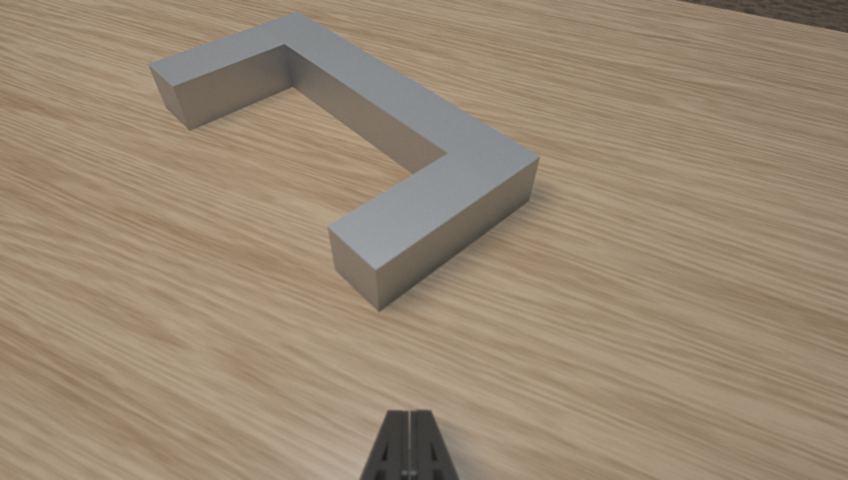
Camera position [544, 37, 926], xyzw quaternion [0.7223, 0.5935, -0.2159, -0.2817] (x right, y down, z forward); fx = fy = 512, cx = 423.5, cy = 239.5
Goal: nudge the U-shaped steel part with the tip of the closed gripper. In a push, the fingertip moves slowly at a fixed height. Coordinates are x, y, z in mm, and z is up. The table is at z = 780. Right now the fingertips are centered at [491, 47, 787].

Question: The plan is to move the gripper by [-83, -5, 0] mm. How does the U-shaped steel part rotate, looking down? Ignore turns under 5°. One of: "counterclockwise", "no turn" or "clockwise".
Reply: no turn

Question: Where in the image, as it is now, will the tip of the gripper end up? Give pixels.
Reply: [356, 218]
